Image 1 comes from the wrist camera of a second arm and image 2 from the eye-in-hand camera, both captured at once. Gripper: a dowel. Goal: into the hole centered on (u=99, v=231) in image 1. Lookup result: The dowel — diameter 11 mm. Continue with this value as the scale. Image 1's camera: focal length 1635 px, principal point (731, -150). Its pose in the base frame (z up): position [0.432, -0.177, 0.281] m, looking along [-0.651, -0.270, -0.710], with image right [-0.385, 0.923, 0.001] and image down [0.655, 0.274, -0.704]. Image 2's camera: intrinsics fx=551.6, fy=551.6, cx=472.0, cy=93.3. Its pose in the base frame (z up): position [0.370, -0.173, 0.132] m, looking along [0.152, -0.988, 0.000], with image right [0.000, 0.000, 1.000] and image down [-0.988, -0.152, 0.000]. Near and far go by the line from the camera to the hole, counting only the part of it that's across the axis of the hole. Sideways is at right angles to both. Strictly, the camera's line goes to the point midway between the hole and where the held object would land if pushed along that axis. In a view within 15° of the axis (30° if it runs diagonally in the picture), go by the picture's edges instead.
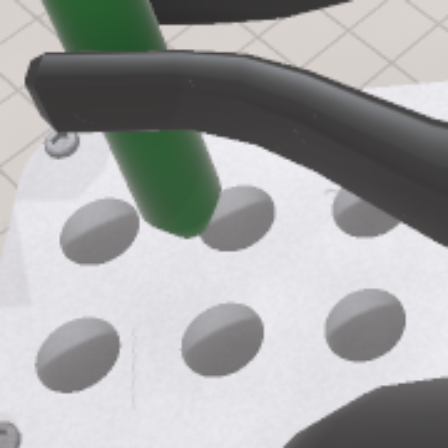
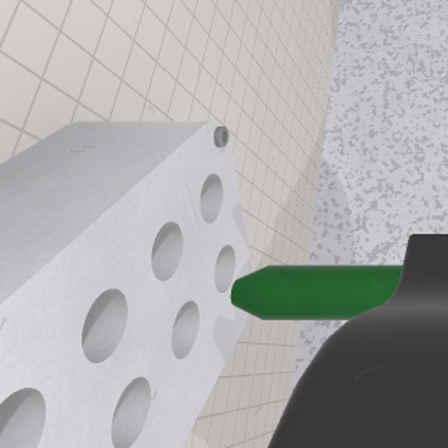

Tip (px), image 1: (191, 221)
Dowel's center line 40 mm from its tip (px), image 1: (115, 45)
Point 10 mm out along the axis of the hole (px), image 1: (80, 193)
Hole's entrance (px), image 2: (225, 268)
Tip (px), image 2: (236, 292)
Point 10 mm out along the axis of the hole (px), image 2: (266, 268)
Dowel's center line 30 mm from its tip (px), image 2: (378, 292)
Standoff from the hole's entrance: 10 mm
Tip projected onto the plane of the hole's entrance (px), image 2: (188, 292)
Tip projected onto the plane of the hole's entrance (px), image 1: (207, 259)
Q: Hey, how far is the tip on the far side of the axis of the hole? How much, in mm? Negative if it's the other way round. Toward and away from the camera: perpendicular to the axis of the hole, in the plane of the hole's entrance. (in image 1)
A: -13
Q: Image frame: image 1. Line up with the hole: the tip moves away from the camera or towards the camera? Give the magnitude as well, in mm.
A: Away, 13 mm
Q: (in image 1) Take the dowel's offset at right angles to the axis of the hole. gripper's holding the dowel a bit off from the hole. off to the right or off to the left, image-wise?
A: to the right
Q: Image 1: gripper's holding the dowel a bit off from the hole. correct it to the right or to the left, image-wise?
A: to the left
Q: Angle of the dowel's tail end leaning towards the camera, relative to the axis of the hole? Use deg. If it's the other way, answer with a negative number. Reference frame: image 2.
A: 0
